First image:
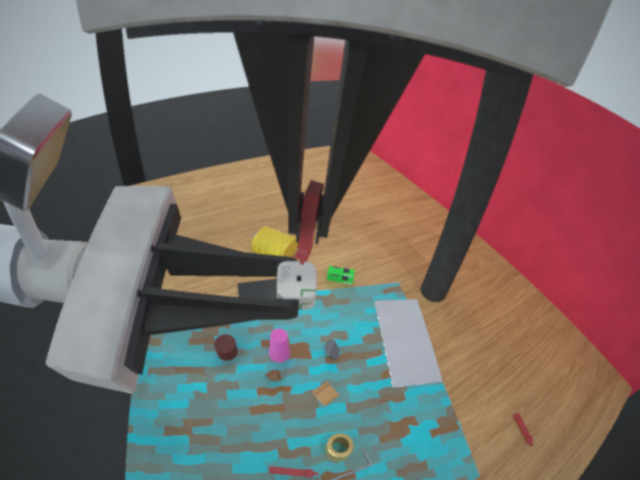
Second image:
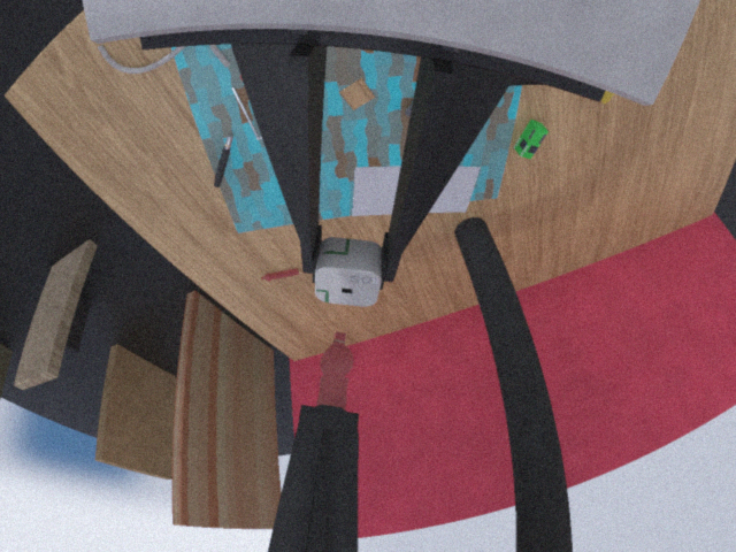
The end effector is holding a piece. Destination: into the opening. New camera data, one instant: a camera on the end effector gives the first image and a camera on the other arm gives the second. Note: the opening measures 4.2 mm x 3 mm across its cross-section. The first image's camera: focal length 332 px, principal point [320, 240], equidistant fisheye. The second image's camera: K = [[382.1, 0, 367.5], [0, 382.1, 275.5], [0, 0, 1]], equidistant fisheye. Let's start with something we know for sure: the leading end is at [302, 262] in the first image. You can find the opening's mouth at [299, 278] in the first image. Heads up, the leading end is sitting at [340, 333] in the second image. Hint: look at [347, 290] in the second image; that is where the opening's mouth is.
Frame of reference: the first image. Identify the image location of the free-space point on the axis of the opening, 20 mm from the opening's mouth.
[300, 259]

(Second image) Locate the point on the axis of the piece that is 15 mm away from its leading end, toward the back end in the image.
[335, 371]

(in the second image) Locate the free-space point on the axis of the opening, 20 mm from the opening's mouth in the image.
[342, 335]

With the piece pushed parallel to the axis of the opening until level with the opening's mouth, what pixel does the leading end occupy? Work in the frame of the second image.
[344, 292]

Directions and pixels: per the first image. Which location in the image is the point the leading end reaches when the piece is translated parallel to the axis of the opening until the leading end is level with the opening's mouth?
[300, 279]

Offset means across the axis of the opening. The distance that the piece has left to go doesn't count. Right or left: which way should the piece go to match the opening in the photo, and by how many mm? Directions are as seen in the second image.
Right, 1 mm

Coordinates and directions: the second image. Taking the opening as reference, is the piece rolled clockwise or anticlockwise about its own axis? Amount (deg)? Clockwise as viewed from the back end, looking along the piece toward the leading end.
Hard to tell from this view: probably between 48 degrees clockwise and 10 degrees clockwise. I'd look again from closer, or from another side.

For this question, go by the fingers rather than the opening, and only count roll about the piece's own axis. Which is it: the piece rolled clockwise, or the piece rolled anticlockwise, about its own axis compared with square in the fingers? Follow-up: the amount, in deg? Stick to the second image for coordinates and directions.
Can't tell exactly from this view: somewhere between 36 degrees clockwise and 2 degrees anticlockwise. I'd look again from closer, or from another side.
